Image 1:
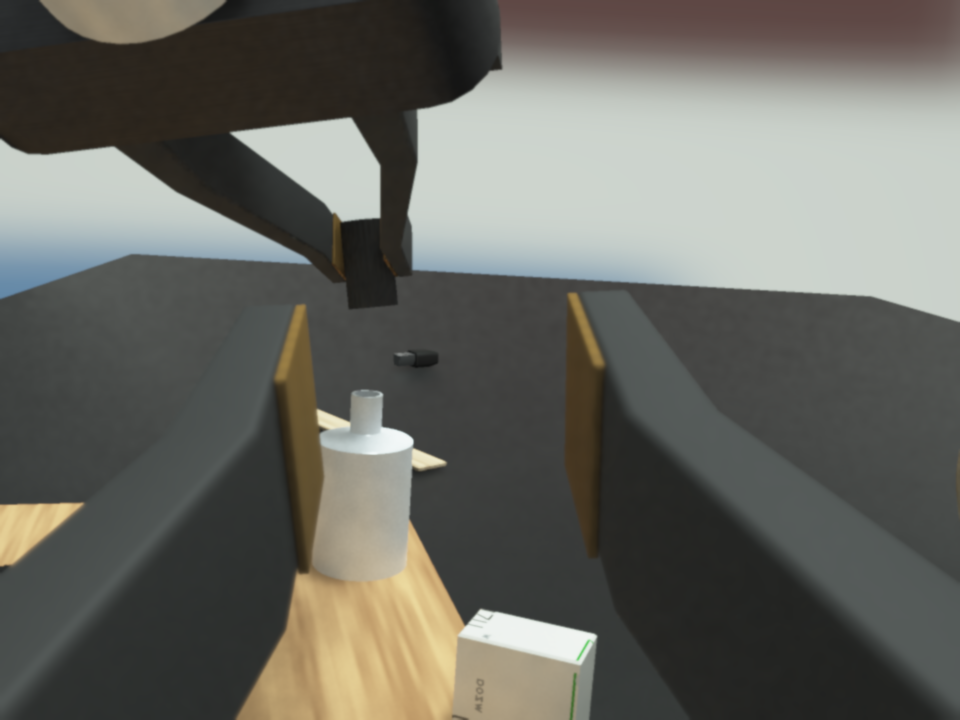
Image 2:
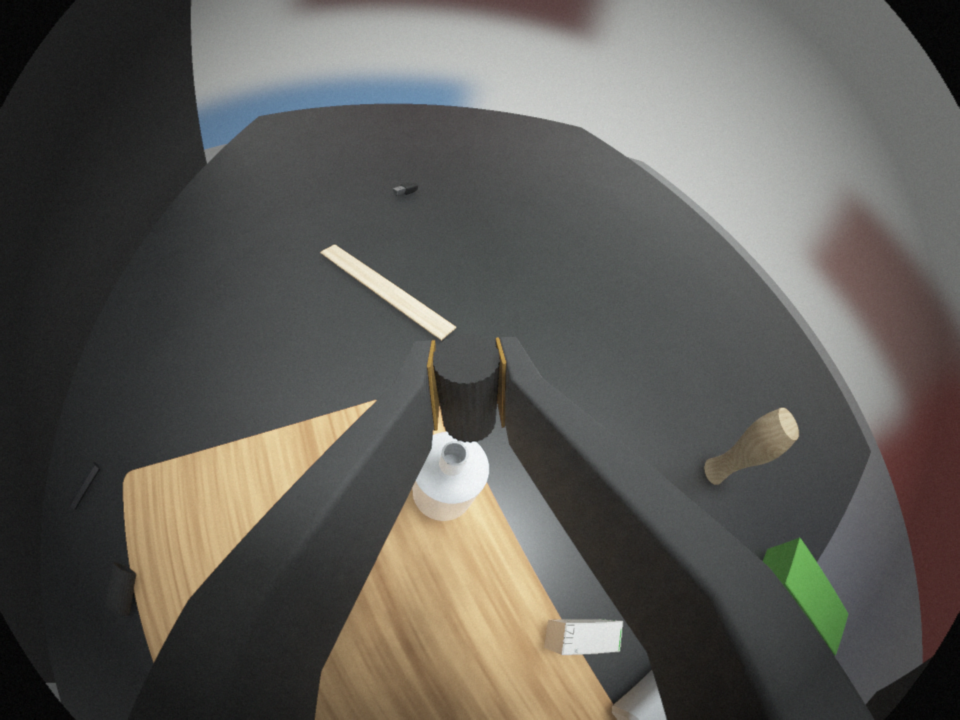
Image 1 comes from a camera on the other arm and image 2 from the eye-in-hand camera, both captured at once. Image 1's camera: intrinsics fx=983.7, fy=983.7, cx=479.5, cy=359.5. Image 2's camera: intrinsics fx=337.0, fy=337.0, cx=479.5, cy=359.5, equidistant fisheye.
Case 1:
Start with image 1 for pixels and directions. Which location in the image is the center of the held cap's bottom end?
(373, 307)
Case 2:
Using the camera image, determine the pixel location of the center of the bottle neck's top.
(367, 393)
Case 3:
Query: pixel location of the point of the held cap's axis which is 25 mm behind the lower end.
(365, 229)
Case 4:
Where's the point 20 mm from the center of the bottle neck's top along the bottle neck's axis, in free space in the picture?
(369, 333)
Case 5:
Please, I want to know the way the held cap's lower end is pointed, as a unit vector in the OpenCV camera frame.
[0.09, 0.99, 0.08]
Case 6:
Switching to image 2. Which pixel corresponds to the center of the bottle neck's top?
(455, 453)
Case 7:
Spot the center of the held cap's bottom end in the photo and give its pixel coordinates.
(469, 419)
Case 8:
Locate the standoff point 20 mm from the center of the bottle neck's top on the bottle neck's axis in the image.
(462, 431)
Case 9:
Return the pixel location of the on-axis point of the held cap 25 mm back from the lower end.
(466, 364)
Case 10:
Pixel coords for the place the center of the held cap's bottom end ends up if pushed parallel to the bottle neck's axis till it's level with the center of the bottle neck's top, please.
(457, 453)
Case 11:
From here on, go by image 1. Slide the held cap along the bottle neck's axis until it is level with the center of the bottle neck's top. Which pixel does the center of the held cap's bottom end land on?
(369, 394)
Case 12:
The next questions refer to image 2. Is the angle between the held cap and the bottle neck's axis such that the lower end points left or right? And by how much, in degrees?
right, 11°
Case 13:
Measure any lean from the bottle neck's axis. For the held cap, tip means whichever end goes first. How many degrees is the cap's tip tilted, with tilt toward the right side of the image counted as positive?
11°
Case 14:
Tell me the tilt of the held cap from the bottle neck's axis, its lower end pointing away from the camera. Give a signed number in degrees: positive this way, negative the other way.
-2
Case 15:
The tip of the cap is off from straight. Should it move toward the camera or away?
away
